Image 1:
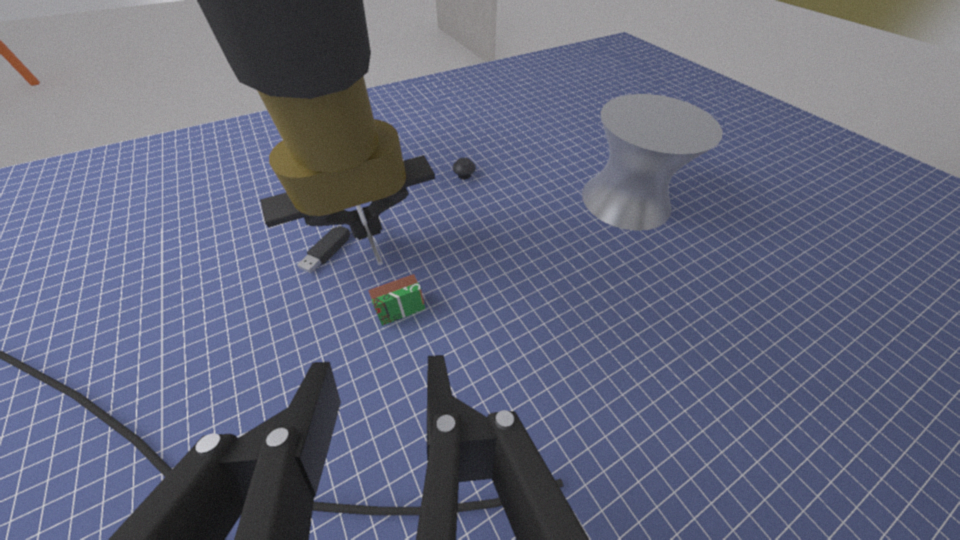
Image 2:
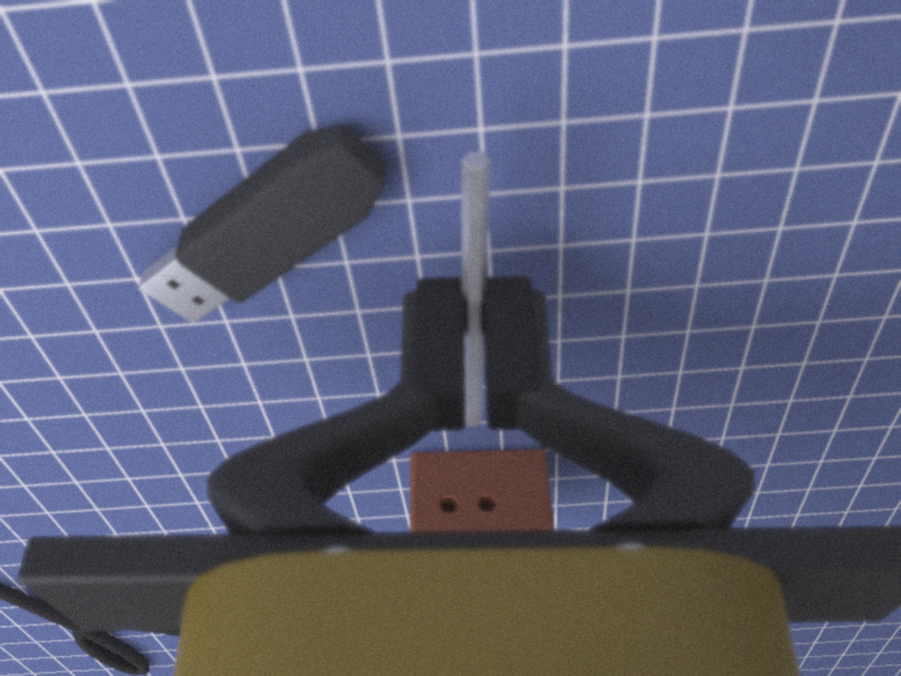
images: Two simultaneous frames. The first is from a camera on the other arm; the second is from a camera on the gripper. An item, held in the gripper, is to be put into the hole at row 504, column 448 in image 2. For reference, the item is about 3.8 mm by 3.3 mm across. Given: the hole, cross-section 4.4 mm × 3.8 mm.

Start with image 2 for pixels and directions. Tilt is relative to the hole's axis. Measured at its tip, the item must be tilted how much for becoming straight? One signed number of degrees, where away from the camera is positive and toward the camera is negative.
-7.1°
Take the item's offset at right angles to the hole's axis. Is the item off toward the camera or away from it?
away
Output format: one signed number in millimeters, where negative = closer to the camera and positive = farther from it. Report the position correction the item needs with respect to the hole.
-2.1
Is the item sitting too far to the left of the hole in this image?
No
